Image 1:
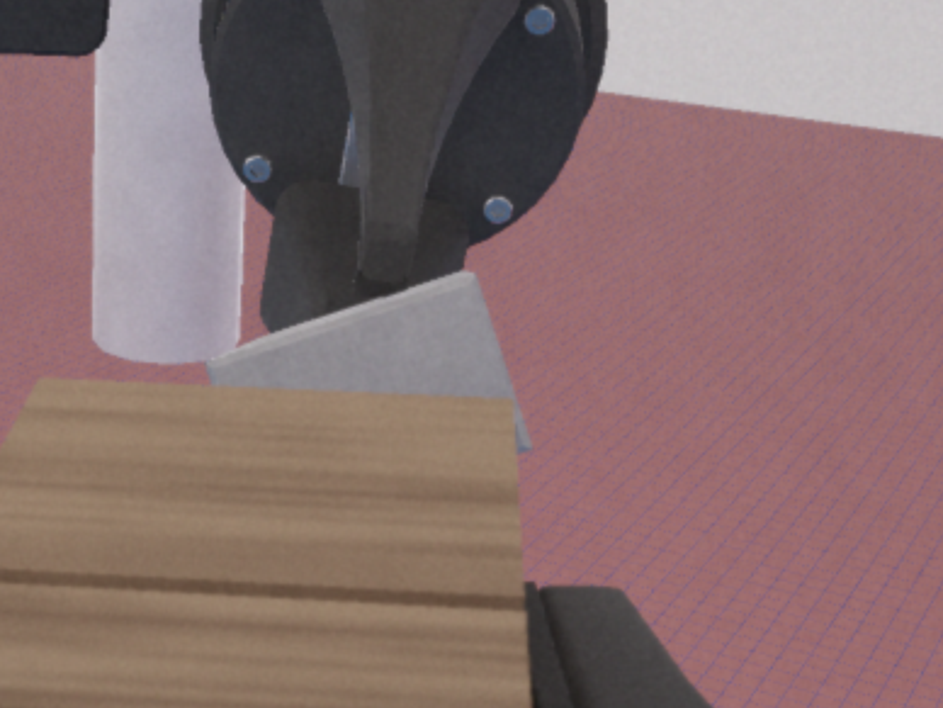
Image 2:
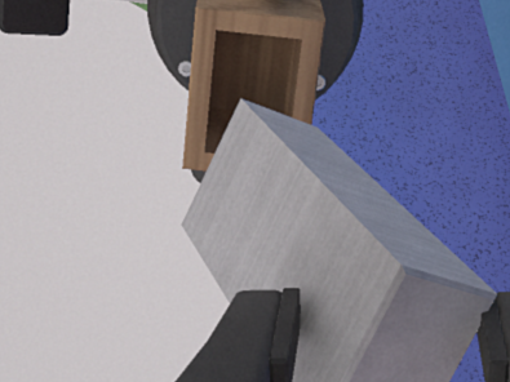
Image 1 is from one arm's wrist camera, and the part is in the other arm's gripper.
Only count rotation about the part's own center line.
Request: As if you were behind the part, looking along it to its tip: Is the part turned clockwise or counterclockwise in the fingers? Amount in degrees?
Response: Clockwise, 29.6°
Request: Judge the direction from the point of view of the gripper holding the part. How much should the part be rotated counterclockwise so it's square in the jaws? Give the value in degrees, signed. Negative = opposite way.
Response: 29.6
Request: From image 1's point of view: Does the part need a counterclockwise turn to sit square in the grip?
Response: No
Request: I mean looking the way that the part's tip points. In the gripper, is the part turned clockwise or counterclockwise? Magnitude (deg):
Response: Clockwise, 29.6°
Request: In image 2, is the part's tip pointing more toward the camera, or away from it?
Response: Away
